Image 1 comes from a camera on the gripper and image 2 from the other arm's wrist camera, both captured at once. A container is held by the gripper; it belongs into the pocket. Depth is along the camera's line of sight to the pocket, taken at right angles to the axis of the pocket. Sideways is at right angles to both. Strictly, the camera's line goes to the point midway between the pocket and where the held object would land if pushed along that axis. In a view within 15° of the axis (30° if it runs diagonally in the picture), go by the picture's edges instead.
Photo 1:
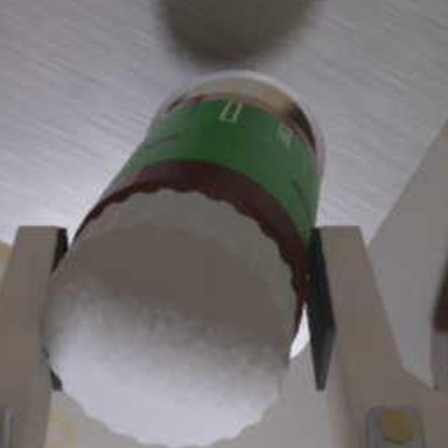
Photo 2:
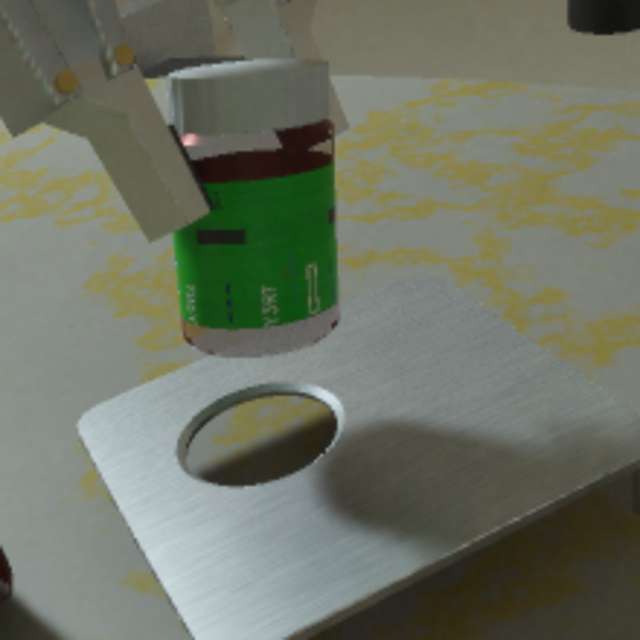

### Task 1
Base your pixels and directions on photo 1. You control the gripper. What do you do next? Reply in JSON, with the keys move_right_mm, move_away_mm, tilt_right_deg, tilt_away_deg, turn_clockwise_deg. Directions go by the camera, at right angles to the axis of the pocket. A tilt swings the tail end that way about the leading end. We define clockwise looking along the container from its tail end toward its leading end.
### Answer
{"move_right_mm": 1.6, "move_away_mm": 6.7, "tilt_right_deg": 12, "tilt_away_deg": 0, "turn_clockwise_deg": 0}
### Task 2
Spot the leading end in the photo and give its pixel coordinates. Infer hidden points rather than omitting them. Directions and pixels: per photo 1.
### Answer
[229, 176]
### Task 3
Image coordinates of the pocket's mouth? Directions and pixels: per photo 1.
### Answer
[234, 159]
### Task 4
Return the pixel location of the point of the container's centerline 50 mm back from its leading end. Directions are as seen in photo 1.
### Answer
[179, 297]
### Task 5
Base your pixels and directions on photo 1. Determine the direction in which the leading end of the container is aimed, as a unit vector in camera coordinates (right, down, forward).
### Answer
[0.20, -0.31, 0.93]
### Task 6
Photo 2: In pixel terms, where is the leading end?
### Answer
[261, 331]
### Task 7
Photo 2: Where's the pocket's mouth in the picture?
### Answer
[259, 431]
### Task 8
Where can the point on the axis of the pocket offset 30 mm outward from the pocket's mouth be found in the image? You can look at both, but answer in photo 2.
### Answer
[234, 329]
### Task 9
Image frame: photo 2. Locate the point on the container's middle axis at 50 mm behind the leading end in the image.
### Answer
[249, 121]
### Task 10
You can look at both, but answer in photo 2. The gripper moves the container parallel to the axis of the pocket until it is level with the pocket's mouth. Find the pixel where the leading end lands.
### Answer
[284, 431]
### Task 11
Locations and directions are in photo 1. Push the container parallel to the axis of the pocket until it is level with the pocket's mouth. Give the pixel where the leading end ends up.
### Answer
[223, 134]
